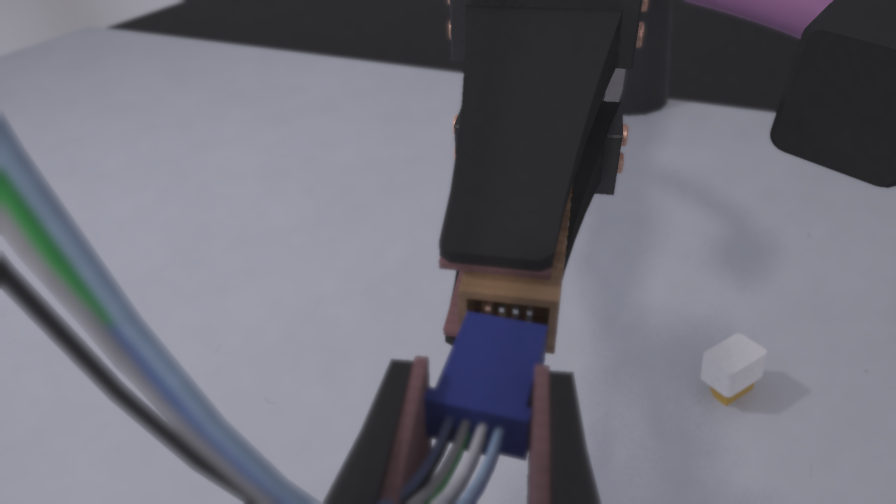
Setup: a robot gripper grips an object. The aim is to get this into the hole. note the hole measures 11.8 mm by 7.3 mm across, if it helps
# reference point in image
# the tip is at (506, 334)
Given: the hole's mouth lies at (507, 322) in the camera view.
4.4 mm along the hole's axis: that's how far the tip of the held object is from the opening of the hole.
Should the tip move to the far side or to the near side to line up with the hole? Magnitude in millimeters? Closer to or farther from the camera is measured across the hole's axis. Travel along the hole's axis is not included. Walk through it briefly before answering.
Tip at (506, 334), hole at (507, 322)
Gap along the axis ≈ 4.4 mm
Pushed straight in, it lands at (510, 314)
Its miss has a component of 8.9 px to the near side
Scale that way ≈ 5.35 px/mm
Offset = 8.9 / 5.35 = 1.7 mm
So: Far side, 1.7 mm
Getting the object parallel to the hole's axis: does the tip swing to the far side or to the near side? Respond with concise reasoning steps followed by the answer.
Tip at (506, 334)
10 mm back along its center line: (488, 387)
If it were straight, that would be at (496, 386)
The difference has a component of 2.5 px to the far side
At about 5.63 px/mm, that's 2.5 / 5.63 = 0.4 mm
Its rear end leans asin(0.4 / 10) = 2° that way, so its tip points to the near side
So: Far side
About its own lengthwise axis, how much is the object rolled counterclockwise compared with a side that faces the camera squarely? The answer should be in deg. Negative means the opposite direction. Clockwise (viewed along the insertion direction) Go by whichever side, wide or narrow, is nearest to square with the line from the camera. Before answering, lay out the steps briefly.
Across its tip, its midline runs from (468, 327) to (546, 342)
Square to the camera, that would run from (468, 321) to (545, 348)
So it's rolled about 12° counterclockwise
So: 12
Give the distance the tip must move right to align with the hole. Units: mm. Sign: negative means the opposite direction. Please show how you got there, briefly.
Tip at (506, 334), hole at (507, 322)
Gap along the axis ≈ 4.4 mm
Pushed straight in, it lands at (510, 314)
Its miss has a component of 2.0 px right
Scale that way ≈ 7.03 px/mm
Offset = 2.0 / 7.03 = 0.3 mm
So: -0.3
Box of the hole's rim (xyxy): [466, 298, 549, 346]
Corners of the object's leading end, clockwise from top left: (467, 309), (548, 324), (545, 359), (468, 344)
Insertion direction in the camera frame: [0.21, -0.55, 0.81]
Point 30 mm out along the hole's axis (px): (470, 501)
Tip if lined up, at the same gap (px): (502, 343)
